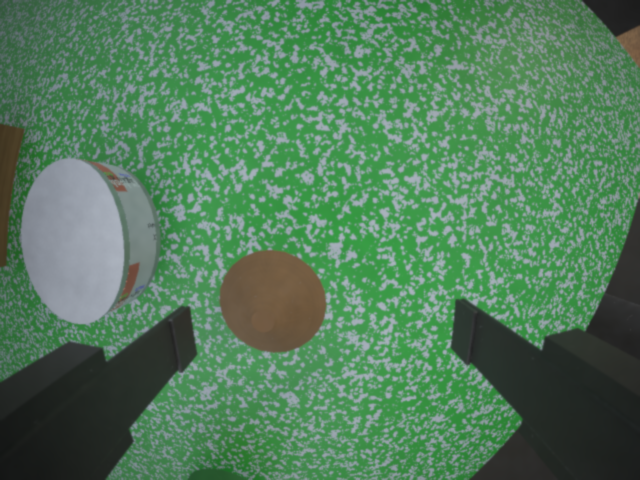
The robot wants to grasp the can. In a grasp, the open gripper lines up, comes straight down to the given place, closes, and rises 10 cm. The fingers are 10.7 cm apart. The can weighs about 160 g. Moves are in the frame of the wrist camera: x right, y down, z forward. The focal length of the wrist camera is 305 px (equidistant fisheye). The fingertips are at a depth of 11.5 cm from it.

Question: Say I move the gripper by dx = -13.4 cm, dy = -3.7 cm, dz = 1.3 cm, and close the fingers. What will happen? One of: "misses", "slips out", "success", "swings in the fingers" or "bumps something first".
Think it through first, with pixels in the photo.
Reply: Open fingertips: (25, 240) and (152, 234)
Their height above the table: 2.2 cm
Way in: clear.
The fingers overlap it by 1.3 cm from their tips.
Width at the pads: 8.4 cm
Once gripped, the pads press on it head-on.
Weight: about 160 g
Center of mass: (84, 239), 0.2 cm horizontally from the middle of where it's gripped
The pads can hold that.
Answer: success
